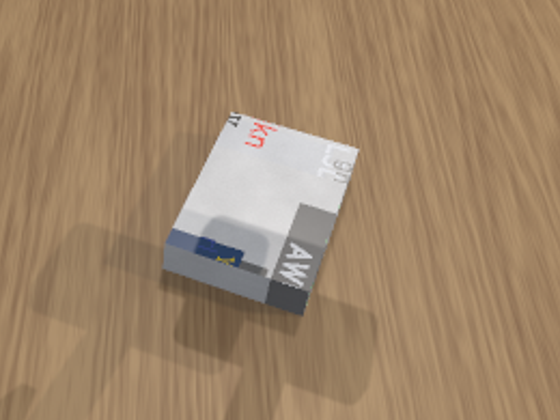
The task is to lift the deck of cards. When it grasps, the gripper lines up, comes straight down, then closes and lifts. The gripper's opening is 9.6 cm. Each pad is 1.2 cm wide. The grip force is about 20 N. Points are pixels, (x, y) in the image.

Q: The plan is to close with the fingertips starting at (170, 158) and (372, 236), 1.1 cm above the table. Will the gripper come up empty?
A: No
